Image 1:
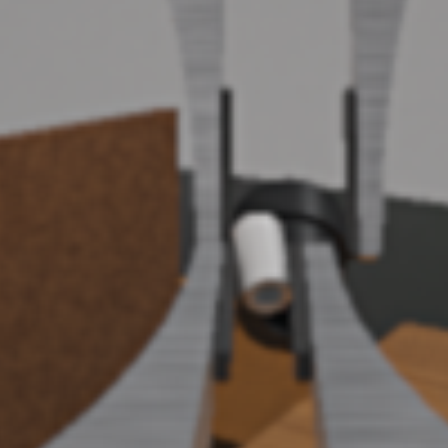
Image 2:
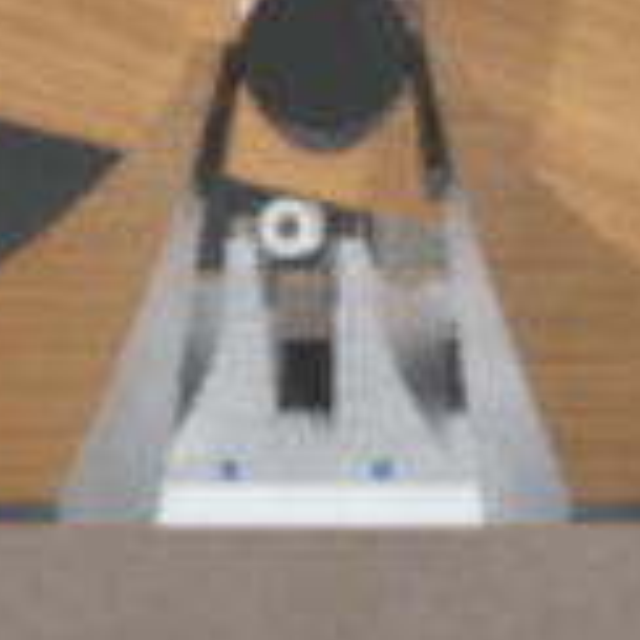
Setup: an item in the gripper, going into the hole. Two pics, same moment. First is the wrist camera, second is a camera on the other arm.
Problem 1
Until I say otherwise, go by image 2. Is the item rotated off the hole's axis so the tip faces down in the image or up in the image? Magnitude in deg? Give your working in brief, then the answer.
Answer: Tip at (286, 227)
10 mm back along its center line: (297, 224)
If it were straight, that would be at (289, 234)
The difference has a component of 9.1 px up in the image
At about 6.51 px/mm, that's 9.1 / 6.51 = 1.4 mm
Its back end leans asin(1.4 / 10) = 8° that way, so its tip points down in the image
Answer: 8° down
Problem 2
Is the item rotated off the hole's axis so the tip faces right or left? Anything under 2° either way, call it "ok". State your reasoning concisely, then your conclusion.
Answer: Tip at (286, 227)
10 mm back along its center line: (297, 224)
If it were straight, that would be at (289, 234)
The difference has a component of 8.6 px right
At about 6.4 px/mm, that's 8.6 / 6.4 = 1.3 mm
Its back end leans asin(1.3 / 10) = 7° that way, so its tip points left
Answer: left
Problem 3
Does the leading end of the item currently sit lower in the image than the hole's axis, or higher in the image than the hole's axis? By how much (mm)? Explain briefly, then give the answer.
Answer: Tip at (286, 227), hole at (325, 92)
Gap along the axis ≈ 1.9 mm
Pushed straight in, it lands at (286, 226)
Its miss has a component of 134.1 px down in the image
Scale that way ≈ 6.75 px/mm
Offset = 134.1 / 6.75 = 19.9 mm
Answer: 19.9 mm lower
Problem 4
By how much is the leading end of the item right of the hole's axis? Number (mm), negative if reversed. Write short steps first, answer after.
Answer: Tip at (286, 227), hole at (325, 92)
Gap along the axis ≈ 1.9 mm
Pushed straight in, it lands at (286, 226)
Its miss has a component of 39.0 px left
Scale that way ≈ 6.75 px/mm
Offset = 39.0 / 6.75 = 5.8 mm
Answer: -5.8
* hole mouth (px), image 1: (290, 314)
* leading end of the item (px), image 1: (256, 231)
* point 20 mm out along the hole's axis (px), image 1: (293, 397)
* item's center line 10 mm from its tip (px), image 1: (265, 276)
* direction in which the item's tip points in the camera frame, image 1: [-0.13, -0.70, 0.70]
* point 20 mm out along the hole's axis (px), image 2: (326, 117)
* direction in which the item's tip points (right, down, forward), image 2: [-0.13, -0.11, -0.98]
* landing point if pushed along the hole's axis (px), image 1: (257, 224)
